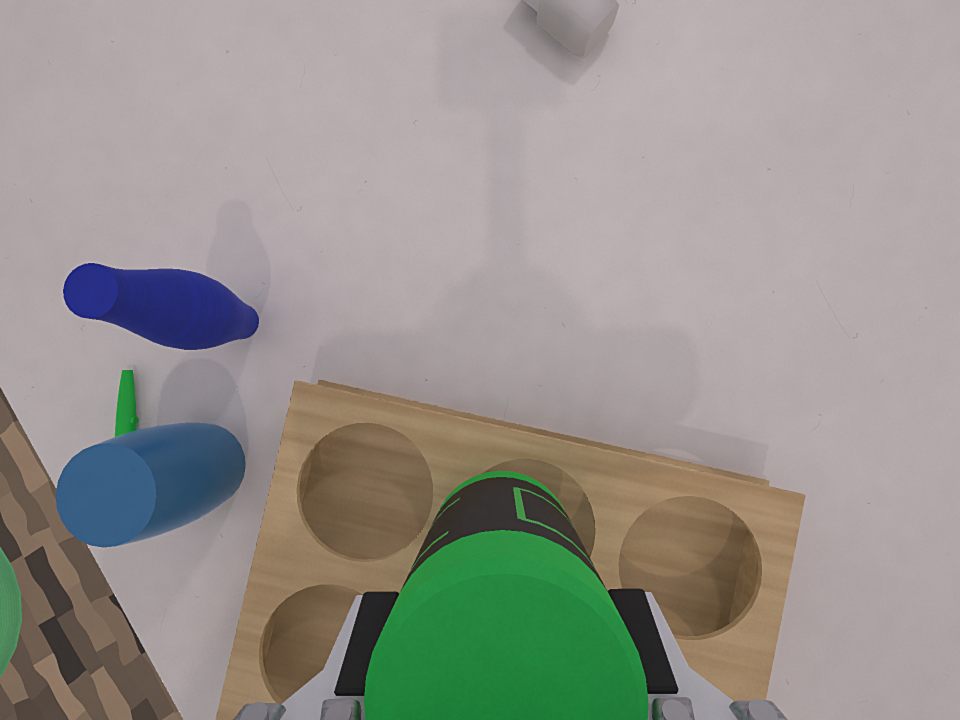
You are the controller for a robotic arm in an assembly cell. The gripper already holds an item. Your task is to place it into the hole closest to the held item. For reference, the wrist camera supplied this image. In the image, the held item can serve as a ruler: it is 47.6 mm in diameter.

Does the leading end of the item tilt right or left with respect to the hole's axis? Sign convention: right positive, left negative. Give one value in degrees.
-1
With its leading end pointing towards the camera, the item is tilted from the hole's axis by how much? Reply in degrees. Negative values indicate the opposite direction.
-1
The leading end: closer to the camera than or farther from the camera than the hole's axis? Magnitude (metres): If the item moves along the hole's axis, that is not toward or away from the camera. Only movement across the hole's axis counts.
0.0016 m farther
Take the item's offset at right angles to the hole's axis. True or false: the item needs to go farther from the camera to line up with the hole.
False
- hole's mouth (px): (525, 529)
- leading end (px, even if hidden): (501, 540)
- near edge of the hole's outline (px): (520, 459)
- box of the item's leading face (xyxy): [438, 475, 565, 606]
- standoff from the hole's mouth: 0.0053 m
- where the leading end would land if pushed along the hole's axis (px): (501, 535)
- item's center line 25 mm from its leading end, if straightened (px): (501, 569)
